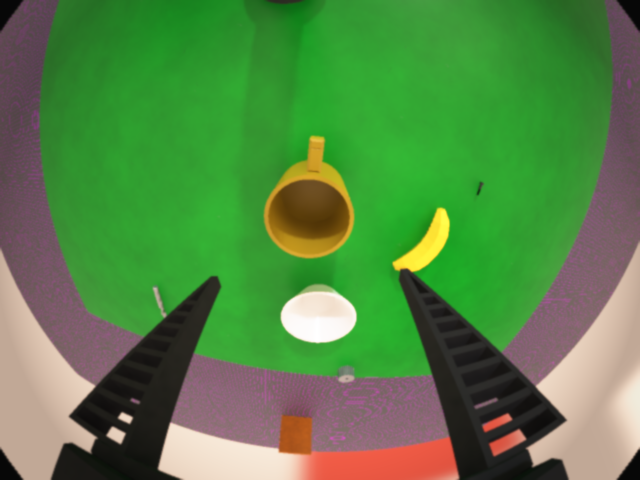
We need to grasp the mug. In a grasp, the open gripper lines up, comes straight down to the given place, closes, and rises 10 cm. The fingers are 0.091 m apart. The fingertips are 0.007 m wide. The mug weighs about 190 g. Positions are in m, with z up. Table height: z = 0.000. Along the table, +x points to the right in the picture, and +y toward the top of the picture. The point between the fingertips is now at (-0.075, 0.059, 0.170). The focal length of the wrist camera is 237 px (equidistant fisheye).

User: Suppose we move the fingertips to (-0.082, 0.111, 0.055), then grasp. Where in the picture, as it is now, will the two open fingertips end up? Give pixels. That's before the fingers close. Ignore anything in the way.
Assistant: (252, 149) and (357, 142)

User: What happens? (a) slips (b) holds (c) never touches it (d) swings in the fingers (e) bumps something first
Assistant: b
